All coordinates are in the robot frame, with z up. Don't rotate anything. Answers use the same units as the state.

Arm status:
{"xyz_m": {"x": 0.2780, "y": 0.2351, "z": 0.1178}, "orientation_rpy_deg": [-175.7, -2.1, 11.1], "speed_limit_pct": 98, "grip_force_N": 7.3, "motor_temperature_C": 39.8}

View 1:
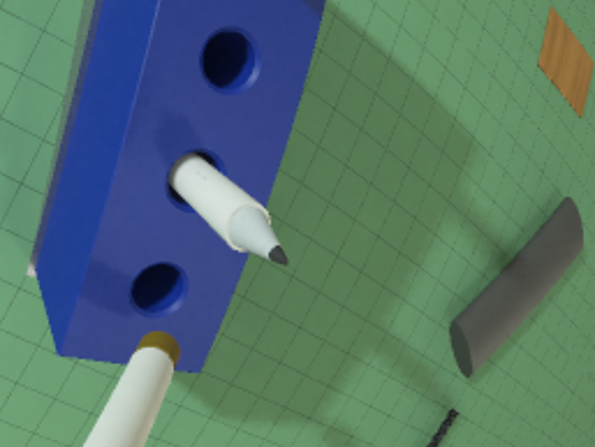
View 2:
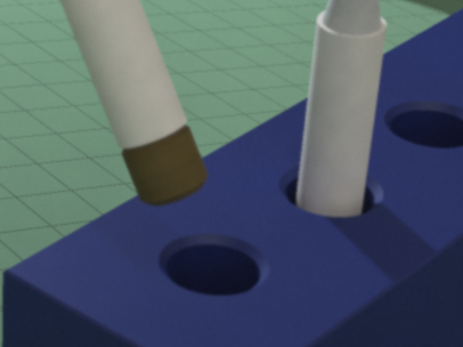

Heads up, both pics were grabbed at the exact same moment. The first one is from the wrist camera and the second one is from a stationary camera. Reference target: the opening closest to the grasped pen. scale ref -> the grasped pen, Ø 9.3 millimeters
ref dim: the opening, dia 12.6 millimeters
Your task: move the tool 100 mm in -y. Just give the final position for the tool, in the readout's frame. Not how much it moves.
{"x": 0.2780, "y": 0.1351, "z": 0.1178}
